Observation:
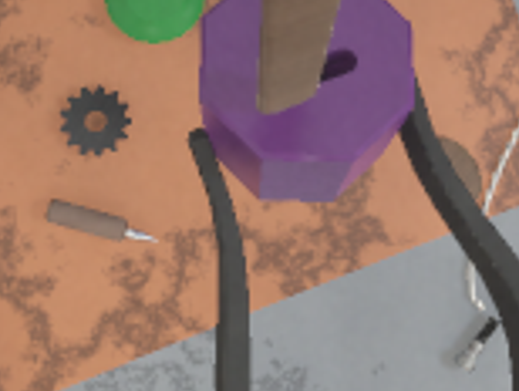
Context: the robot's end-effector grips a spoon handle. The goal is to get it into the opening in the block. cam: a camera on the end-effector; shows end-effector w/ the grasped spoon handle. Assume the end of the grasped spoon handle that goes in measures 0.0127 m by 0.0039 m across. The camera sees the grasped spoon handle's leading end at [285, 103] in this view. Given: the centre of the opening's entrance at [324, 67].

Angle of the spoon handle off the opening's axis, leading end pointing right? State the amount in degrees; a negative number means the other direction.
0

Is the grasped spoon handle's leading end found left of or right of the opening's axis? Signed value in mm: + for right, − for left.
-6.2

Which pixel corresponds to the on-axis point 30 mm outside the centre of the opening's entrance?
[339, 10]

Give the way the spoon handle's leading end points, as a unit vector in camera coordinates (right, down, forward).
[0.01, 0.00, 1.00]

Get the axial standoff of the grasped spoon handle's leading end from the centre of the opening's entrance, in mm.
2.8

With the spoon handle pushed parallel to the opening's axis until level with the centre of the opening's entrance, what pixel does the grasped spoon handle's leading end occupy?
[285, 107]

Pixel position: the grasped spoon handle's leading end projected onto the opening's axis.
[325, 63]

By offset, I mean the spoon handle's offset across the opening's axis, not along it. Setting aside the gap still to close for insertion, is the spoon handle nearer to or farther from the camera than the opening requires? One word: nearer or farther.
nearer

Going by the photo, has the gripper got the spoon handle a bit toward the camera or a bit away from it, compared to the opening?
A bit toward the camera, 10.5 mm.

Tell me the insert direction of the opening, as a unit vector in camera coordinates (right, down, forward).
[0.01, 0.00, 1.00]

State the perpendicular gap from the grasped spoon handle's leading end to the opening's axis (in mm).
12.2
